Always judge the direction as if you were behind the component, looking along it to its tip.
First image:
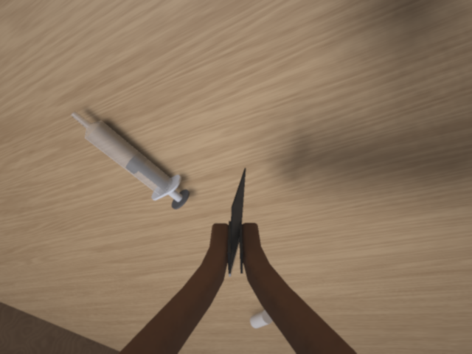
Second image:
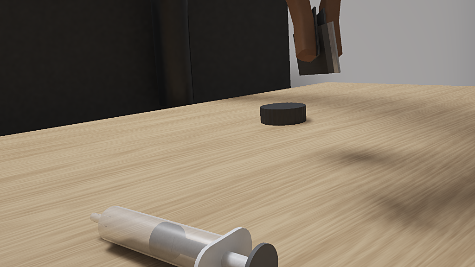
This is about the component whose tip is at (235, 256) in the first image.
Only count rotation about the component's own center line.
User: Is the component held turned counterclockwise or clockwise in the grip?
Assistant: Clockwise
